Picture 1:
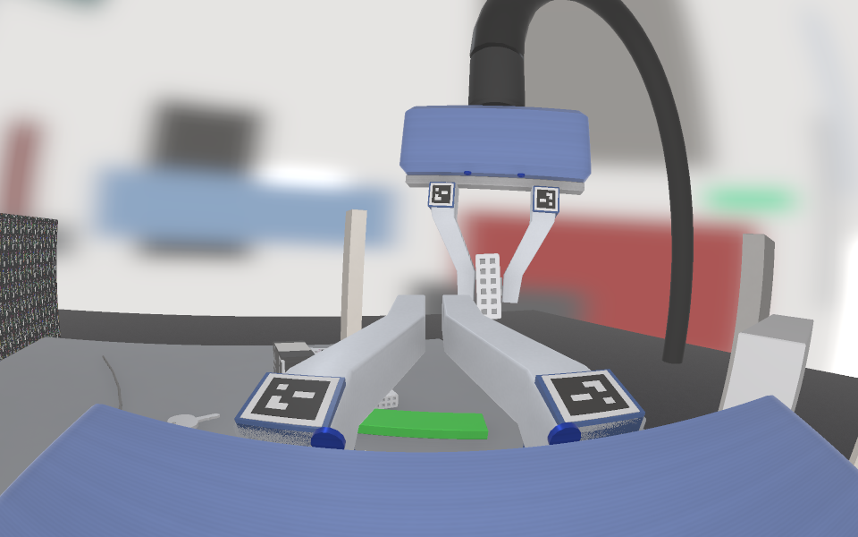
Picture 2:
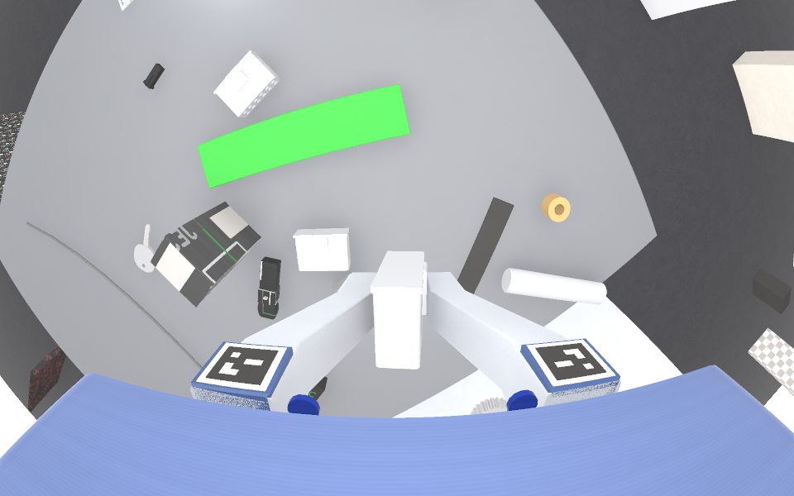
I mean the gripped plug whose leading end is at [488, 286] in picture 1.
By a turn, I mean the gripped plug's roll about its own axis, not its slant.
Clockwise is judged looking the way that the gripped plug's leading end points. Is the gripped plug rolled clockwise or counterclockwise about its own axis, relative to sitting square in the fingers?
clockwise
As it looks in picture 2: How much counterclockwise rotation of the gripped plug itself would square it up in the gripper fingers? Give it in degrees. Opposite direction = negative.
6
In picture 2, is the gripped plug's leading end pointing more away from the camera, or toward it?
away
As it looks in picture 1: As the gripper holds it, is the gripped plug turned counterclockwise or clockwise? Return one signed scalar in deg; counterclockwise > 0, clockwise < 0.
6
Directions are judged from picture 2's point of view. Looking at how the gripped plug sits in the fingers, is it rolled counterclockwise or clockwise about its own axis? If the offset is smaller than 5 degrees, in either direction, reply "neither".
clockwise
